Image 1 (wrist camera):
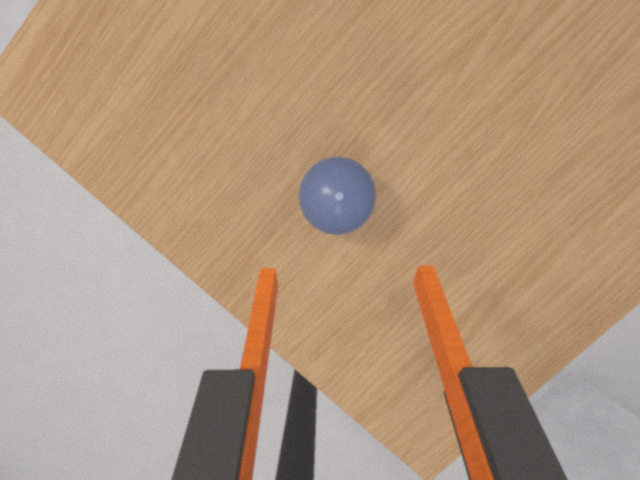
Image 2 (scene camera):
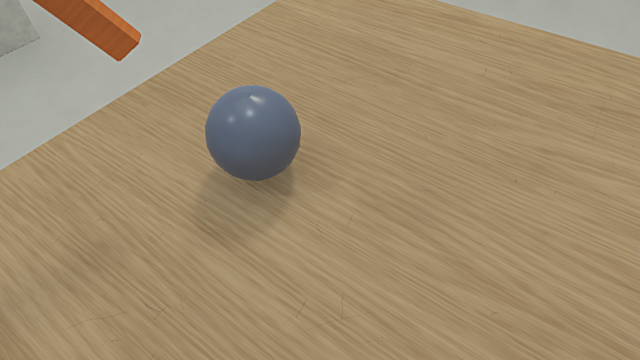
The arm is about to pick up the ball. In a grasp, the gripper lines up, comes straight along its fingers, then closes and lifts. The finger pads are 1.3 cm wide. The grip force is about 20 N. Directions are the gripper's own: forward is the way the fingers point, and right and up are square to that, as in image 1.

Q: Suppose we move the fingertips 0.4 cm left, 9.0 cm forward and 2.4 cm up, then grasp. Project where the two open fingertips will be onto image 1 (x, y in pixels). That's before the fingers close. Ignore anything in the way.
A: (281, 149) and (384, 146)

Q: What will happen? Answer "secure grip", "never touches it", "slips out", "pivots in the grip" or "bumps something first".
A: never touches it
